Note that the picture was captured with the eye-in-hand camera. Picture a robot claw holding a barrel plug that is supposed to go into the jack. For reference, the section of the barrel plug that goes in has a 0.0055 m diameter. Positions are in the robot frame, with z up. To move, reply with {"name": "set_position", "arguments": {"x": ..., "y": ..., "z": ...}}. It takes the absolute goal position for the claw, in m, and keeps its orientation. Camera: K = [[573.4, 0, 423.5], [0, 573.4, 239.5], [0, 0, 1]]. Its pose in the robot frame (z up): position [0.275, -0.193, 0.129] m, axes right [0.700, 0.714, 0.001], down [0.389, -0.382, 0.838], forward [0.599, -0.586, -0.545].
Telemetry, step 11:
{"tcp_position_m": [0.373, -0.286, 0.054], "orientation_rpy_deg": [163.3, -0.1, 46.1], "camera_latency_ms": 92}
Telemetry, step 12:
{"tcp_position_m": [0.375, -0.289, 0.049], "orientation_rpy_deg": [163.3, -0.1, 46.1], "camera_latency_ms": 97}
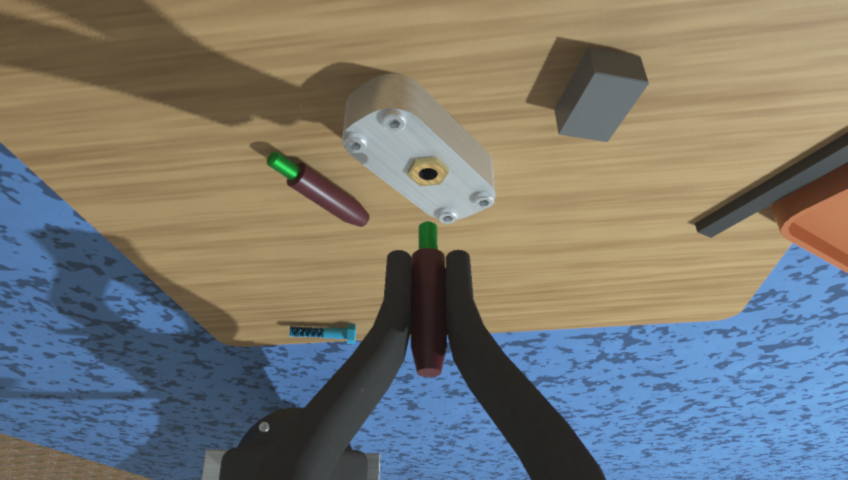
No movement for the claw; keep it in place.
{"name": "set_position", "arguments": {"x": 0.375, "y": -0.289, "z": 0.049}}

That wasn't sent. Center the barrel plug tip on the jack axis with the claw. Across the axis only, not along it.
{"name": "set_position", "arguments": {"x": 0.375, "y": -0.289, "z": 0.049}}

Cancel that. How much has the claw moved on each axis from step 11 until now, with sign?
[0.002, -0.003, -0.005]

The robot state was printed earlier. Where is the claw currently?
[0.375, -0.289, 0.049]

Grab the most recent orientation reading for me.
[163.3, -0.1, 46.1]
